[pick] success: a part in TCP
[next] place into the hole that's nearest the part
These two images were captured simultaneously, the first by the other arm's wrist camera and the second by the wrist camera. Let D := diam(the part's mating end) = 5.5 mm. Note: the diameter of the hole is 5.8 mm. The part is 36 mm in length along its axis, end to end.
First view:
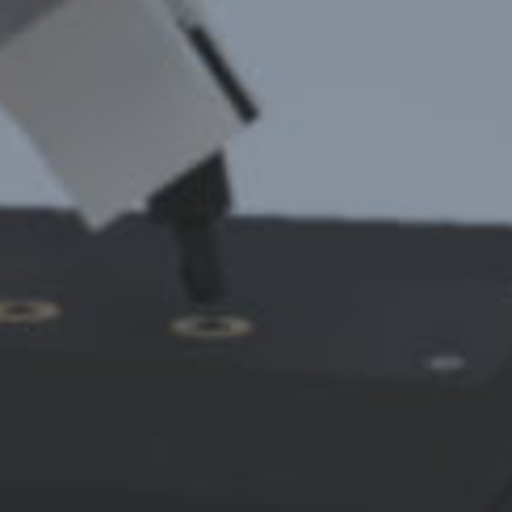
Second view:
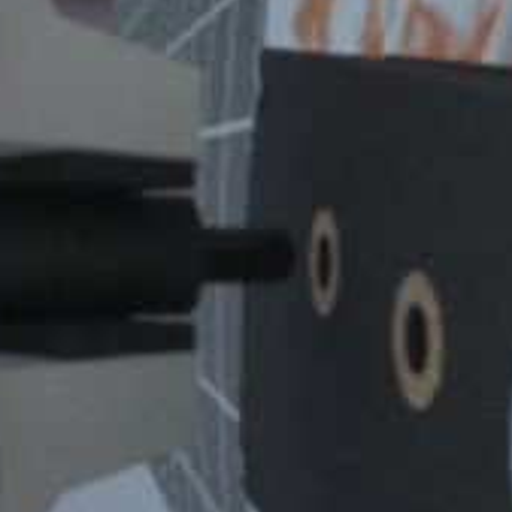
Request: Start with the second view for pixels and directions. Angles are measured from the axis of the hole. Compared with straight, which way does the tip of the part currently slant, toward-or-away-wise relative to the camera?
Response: Away from the camera
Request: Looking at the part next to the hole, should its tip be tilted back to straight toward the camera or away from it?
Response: Its tip should be tilted back toward the camera.
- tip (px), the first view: (208, 298)
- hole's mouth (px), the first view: (211, 326)
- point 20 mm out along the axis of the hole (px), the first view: (211, 174)
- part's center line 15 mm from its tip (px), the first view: (185, 185)
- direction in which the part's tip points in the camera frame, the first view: [0.18, 0.96, 0.24]
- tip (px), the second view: (288, 255)
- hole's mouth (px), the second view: (324, 262)
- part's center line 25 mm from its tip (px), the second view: (42, 255)
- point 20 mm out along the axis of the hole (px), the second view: (127, 260)
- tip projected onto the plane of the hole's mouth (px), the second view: (324, 256)
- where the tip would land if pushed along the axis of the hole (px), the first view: (208, 327)
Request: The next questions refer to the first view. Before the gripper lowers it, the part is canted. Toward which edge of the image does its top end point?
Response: Left
